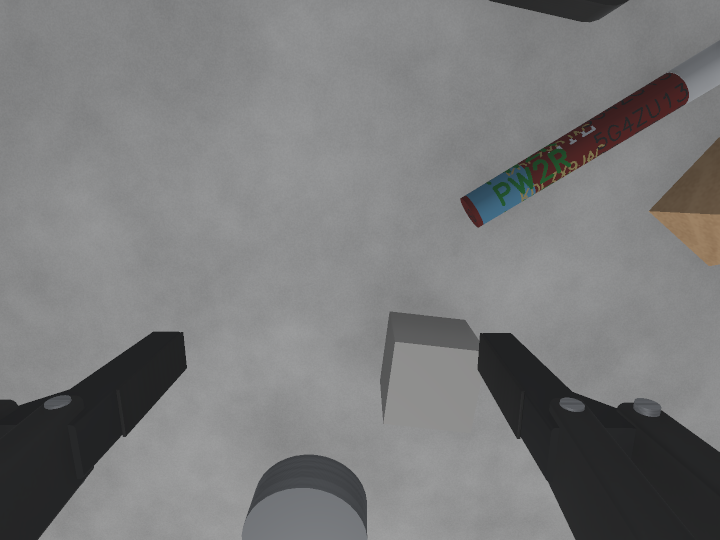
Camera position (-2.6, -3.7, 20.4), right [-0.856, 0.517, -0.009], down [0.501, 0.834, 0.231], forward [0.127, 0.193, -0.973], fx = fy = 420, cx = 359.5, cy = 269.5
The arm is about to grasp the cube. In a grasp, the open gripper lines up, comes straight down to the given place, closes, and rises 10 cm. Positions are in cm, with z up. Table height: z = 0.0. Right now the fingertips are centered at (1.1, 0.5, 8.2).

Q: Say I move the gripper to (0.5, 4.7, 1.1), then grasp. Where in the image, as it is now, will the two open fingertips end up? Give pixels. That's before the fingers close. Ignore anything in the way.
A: (305, 353) and (491, 354)

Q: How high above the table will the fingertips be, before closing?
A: 1.1 cm

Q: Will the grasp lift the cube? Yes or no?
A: Yes
